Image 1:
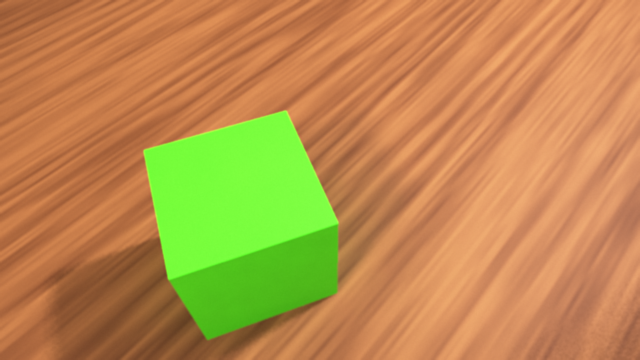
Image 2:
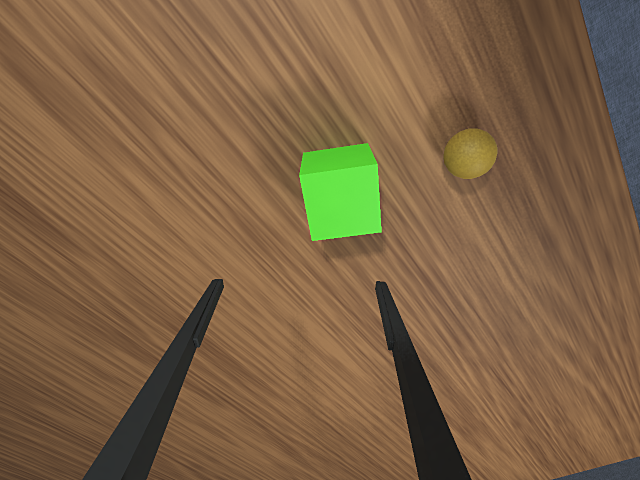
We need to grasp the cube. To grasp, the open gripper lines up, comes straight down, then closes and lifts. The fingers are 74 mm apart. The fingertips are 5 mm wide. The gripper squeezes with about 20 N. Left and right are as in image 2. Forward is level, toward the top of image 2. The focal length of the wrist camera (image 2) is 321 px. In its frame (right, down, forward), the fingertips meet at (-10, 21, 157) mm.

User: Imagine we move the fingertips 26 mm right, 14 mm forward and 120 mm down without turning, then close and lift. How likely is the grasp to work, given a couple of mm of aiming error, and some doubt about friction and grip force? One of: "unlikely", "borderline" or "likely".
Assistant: likely

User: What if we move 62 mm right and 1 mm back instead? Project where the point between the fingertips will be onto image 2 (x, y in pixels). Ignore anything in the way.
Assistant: (425, 284)

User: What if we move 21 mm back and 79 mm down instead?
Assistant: (306, 238)

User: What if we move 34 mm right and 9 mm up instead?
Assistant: (371, 295)

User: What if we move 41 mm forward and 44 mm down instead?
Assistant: (301, 171)

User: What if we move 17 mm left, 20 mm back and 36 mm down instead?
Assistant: (276, 272)

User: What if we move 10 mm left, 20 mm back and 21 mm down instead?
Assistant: (285, 286)

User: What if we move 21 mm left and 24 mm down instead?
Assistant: (263, 255)

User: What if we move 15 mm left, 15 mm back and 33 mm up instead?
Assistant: (261, 359)
